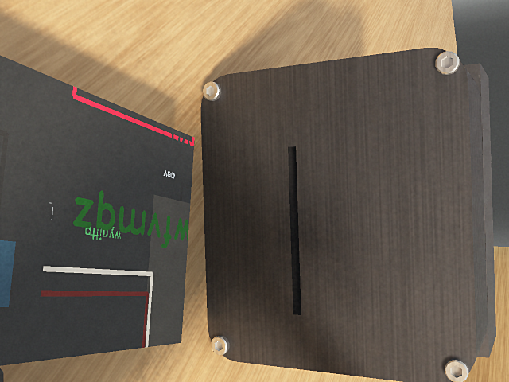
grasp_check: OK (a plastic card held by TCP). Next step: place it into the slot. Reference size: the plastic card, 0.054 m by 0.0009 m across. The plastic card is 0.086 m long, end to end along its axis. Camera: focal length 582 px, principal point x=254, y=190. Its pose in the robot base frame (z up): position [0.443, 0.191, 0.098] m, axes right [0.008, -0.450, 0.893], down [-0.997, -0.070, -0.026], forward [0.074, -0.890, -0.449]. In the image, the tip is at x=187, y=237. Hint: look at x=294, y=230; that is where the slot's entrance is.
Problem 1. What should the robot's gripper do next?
Swing the plastic card's rear end 10.0° toward the bottom of the picture, pivoting on its tip. Shift the plastic card 3.7 mm toward the bottom of the picture and 9.3 mm toward the viewer. Then push it straight in.

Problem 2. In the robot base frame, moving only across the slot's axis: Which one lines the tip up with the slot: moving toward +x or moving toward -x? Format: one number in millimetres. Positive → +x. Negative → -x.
-2.1

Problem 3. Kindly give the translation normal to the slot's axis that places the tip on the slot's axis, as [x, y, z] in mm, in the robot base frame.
[-2.1, -0.2, 9.8]

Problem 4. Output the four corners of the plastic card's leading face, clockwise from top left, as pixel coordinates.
x=191, y=143, x=194, y=142, x=182, y=337, x=179, y=336

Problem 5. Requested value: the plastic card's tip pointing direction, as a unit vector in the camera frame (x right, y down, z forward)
[0.46, 0.15, 0.87]

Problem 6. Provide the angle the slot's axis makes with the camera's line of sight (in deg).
23.3°

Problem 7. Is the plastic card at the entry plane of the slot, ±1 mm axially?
No

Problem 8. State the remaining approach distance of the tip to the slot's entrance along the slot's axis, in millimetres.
49.5 mm

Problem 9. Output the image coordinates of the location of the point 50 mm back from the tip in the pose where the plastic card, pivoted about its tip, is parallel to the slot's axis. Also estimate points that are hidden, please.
x=39, y=261

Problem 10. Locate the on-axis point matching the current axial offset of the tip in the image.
x=219, y=246

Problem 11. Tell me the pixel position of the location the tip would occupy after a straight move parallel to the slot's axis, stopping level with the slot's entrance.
x=267, y=224
